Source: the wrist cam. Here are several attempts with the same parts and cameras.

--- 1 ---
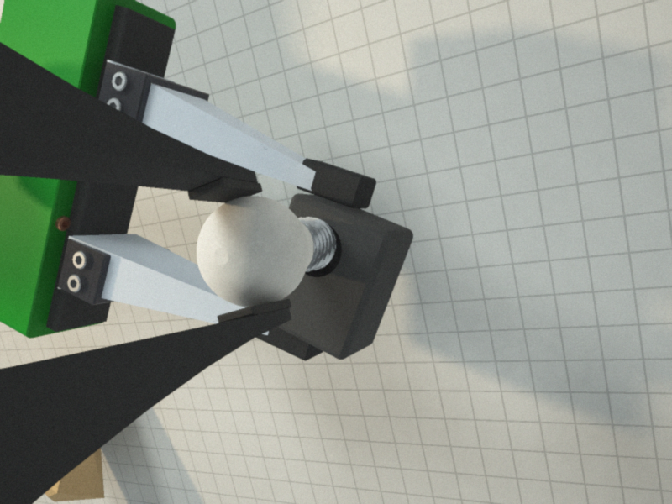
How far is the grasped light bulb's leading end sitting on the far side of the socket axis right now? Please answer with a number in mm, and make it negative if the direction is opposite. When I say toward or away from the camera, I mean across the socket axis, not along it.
0.4
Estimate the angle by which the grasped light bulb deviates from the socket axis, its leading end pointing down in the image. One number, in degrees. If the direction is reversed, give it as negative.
-2
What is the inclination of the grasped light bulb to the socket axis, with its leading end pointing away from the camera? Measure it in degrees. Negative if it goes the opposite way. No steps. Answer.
0
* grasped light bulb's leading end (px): (313, 243)
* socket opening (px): (315, 249)
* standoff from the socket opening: 0.3 mm

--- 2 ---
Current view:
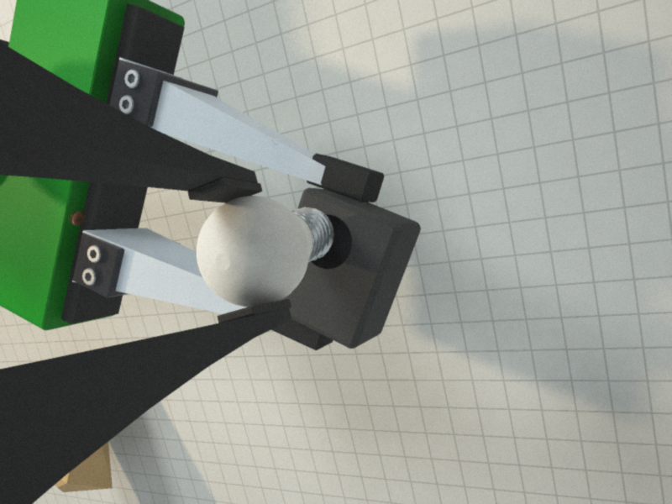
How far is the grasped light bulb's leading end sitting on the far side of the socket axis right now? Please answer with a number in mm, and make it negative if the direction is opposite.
1.6
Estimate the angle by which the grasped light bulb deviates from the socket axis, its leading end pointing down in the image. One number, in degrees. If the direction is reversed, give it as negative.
-6
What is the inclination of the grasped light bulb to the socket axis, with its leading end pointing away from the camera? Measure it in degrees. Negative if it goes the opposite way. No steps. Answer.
1
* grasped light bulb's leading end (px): (310, 233)
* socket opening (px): (326, 241)
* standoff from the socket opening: 6.0 mm

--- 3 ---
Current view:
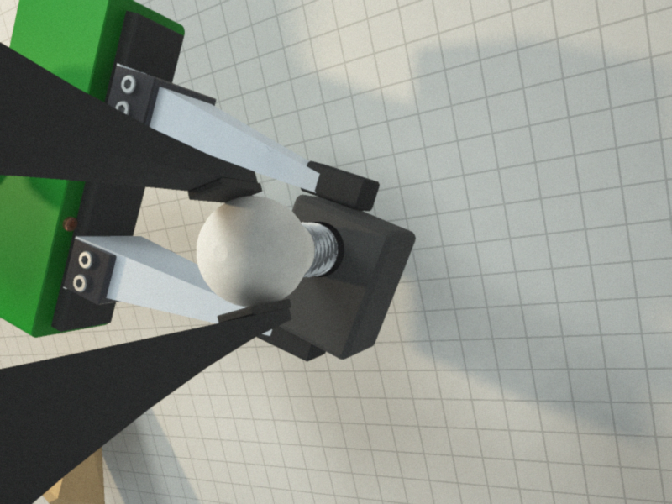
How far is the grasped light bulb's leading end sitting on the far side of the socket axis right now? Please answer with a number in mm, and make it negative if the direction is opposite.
0.0
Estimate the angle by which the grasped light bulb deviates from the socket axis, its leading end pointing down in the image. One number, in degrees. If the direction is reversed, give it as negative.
0
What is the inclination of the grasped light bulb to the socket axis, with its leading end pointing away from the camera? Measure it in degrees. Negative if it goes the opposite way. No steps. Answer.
0
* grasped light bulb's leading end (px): (315, 249)
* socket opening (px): (318, 249)
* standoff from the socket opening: 2.2 mm

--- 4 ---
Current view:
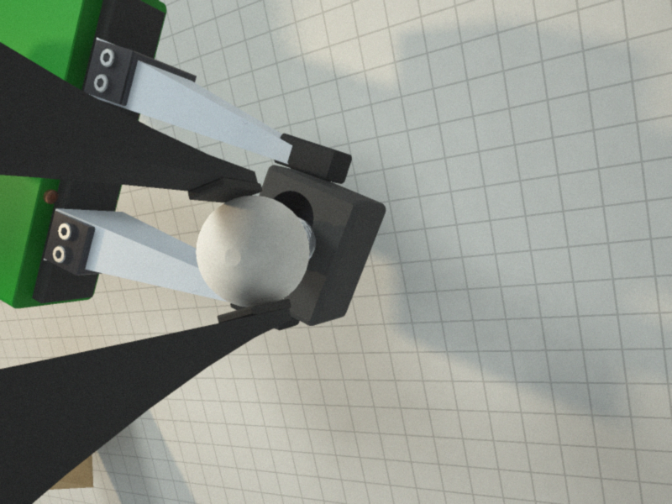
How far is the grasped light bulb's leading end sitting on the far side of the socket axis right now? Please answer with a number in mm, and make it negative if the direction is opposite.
-2.5
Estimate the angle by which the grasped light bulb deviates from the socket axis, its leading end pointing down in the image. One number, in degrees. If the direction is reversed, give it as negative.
-4
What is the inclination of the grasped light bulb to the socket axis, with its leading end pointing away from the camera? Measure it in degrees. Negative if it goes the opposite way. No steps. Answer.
13
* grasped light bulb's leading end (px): (291, 241)
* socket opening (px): (289, 218)
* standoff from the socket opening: 2.9 mm
